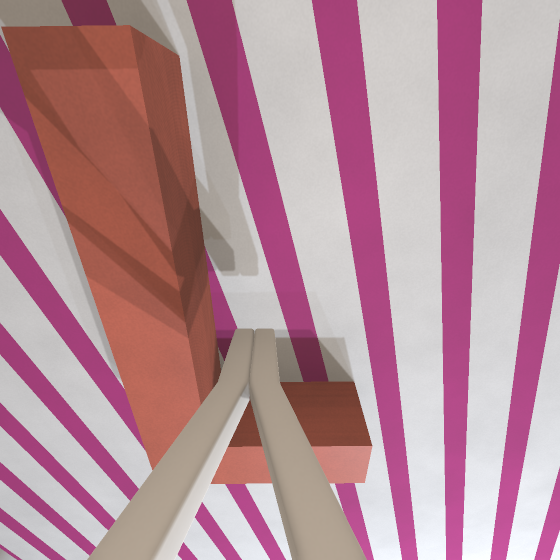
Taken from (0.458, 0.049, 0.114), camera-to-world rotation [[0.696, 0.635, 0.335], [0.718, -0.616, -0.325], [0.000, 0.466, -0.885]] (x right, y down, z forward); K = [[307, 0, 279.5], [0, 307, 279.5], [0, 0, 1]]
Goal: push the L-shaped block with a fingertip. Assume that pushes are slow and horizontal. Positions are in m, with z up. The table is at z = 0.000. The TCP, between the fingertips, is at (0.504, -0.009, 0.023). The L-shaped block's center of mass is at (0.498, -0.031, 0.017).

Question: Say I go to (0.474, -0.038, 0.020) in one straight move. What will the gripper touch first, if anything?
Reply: The L-shaped block
